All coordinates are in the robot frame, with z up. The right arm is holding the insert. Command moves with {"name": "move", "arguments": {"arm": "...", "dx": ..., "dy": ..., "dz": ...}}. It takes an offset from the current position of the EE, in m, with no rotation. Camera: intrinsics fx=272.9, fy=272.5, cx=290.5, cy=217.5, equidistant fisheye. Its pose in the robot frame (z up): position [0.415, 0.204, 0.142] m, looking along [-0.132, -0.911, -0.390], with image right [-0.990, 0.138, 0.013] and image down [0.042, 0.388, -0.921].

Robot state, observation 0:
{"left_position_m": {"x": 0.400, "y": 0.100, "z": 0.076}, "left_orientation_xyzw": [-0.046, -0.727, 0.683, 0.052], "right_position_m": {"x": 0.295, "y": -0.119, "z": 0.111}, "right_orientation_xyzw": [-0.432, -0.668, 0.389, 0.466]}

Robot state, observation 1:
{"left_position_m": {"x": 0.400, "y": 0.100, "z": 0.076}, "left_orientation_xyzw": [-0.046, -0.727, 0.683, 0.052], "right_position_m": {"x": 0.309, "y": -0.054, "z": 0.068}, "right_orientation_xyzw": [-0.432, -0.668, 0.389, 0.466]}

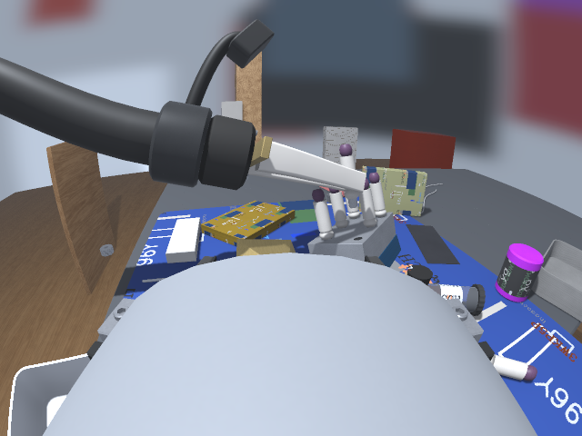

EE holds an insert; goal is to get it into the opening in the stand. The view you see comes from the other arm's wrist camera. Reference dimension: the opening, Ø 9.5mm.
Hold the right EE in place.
{"name": "move", "arguments": {"arm": "right", "dx": 0.000, "dy": 0.000, "dz": 0.000}}
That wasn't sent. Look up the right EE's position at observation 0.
{"x": 0.295, "y": -0.119, "z": 0.111}
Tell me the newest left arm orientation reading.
[-0.046, -0.727, 0.683, 0.052]
